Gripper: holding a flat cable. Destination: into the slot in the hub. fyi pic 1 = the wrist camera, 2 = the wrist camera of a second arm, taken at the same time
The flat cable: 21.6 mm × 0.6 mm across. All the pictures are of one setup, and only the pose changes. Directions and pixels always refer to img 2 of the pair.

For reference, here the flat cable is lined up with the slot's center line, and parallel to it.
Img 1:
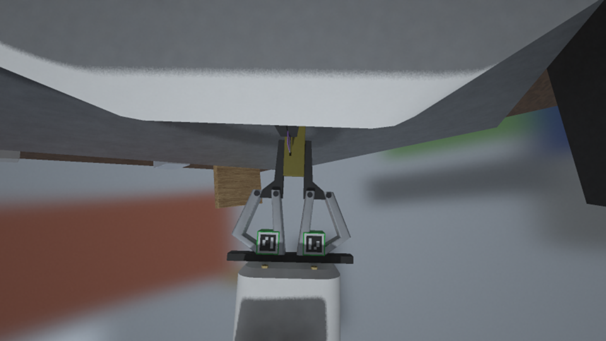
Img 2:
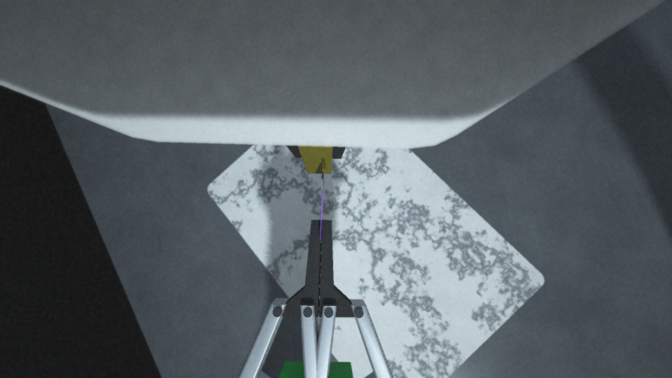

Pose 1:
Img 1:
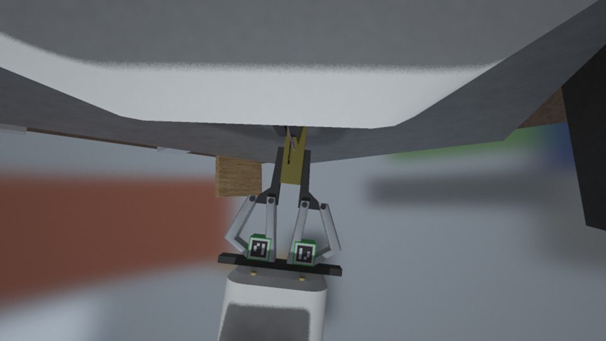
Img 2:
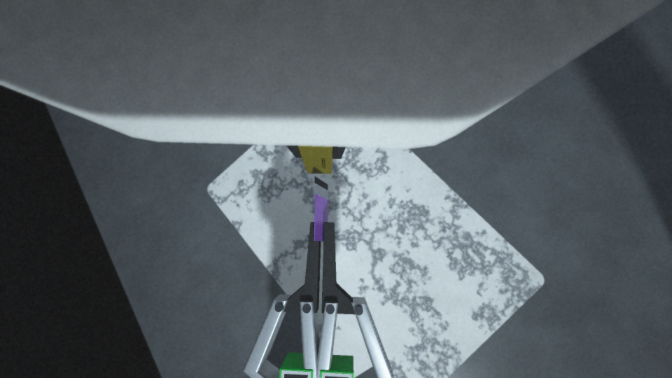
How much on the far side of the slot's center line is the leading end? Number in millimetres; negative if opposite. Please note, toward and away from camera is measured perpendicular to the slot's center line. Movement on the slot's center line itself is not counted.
8.1
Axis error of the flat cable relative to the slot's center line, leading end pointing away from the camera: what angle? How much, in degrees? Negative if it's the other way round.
1
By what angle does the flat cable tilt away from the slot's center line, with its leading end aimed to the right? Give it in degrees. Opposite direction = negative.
-2
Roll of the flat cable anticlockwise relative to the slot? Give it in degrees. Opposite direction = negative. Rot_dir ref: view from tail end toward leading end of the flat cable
19
